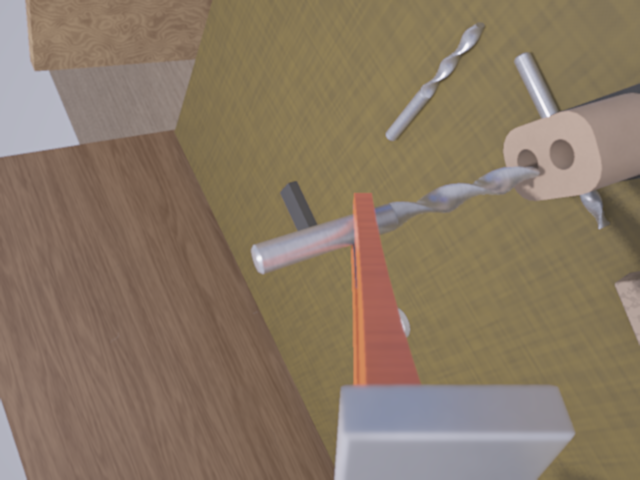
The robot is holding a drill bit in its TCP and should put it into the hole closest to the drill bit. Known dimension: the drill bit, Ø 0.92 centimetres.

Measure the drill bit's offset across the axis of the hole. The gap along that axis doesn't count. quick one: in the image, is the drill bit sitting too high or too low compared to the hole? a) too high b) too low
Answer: b

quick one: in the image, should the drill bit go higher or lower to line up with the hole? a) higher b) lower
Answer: a

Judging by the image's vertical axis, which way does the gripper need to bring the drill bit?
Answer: Up

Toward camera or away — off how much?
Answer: 4 mm toward the camera.
